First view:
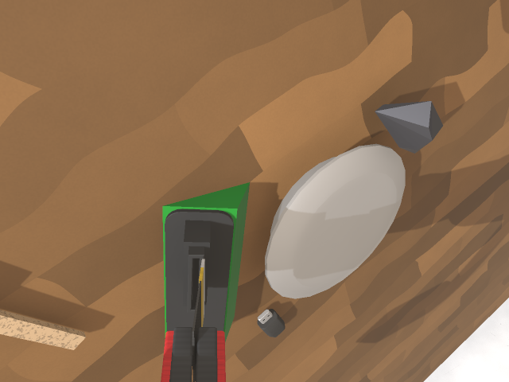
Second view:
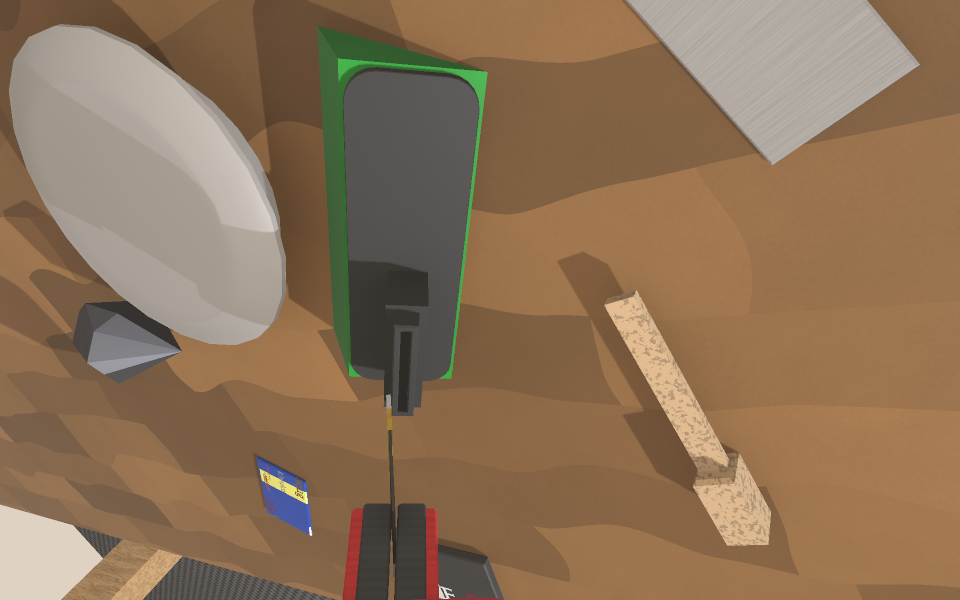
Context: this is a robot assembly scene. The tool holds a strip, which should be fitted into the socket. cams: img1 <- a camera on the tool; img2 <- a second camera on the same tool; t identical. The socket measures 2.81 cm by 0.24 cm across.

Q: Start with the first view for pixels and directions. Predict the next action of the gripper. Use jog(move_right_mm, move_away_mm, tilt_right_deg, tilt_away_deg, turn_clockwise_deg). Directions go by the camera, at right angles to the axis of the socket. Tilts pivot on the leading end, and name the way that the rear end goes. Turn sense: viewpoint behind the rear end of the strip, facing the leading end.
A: jog(-3.0, 9.7, 5, 0, 2)

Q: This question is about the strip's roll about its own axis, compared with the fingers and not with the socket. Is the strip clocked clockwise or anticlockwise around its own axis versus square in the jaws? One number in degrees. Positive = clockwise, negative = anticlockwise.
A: -2
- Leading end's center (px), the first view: (203, 286)
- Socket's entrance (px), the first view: (195, 285)
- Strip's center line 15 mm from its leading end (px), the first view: (198, 321)
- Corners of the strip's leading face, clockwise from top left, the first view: (201, 259), (204, 259), (204, 311), (201, 311)
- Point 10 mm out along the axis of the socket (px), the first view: (194, 306)
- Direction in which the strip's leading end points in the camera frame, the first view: [0.00, -0.55, 0.84]
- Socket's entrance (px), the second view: (403, 374)
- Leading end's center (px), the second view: (389, 432)
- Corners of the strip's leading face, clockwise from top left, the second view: (386, 395), (390, 395), (392, 464), (388, 464)
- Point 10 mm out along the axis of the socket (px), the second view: (402, 406)
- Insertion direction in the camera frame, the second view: [-0.07, -0.64, 0.77]
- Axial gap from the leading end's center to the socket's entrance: 10 mm
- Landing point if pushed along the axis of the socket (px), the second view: (391, 401)
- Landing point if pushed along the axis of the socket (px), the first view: (203, 267)
